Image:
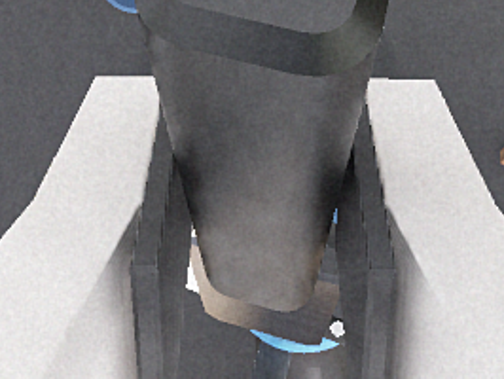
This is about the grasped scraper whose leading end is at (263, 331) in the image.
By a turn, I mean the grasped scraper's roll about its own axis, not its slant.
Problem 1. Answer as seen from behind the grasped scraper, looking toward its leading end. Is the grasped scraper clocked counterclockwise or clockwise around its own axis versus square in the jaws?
clockwise
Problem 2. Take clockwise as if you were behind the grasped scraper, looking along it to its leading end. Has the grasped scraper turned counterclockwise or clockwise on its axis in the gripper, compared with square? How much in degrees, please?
clockwise, 14°
